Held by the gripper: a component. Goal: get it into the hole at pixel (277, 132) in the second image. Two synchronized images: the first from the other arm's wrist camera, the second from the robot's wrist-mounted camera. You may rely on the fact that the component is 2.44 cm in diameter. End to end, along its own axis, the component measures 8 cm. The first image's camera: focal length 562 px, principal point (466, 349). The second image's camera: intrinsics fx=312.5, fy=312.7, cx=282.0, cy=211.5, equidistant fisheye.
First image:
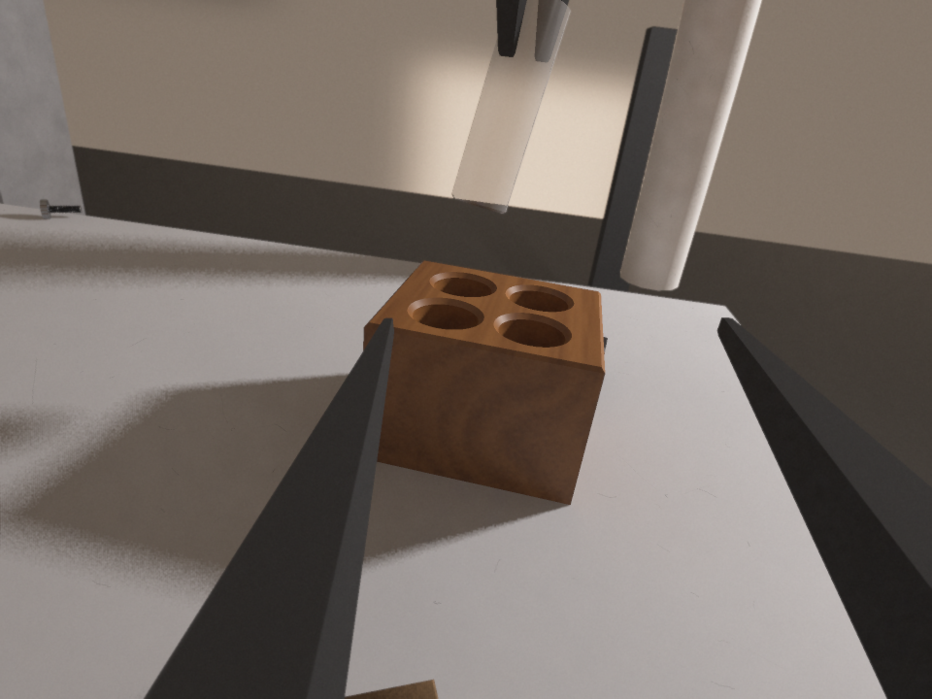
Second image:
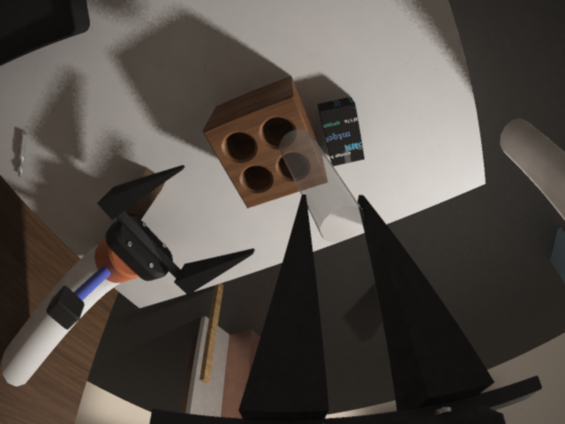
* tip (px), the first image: (478, 205)
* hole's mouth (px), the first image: (463, 284)
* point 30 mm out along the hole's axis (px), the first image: (471, 214)
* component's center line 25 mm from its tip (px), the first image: (496, 146)
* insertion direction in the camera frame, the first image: [-0.11, 0.88, 0.46]
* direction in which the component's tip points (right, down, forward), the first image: [-0.30, 0.92, 0.27]
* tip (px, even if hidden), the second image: (296, 144)
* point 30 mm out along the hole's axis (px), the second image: (277, 150)
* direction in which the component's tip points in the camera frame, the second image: [-0.25, -0.65, 0.71]
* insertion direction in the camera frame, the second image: [0.00, -0.63, 0.78]
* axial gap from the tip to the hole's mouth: 30.8 mm
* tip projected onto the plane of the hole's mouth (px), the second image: (294, 126)
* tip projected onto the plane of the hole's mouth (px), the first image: (469, 273)

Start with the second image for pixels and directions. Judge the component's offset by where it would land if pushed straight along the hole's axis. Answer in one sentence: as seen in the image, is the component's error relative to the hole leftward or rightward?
Its error is rightward.

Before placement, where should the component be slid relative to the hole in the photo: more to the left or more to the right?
It should be slid more to the left.

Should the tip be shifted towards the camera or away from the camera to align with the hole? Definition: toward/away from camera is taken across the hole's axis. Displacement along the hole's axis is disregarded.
away

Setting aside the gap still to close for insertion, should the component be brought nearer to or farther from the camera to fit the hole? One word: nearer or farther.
farther

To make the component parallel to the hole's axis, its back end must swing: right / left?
left

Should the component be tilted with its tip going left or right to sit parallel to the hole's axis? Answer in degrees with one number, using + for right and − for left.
14.8

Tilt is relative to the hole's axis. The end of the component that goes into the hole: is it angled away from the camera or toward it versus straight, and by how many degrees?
Toward the camera, 3.8°

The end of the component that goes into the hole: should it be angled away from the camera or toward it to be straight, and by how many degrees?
Away from the camera, 3.8°

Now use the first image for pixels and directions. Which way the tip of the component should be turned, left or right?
It should be turned to the right.
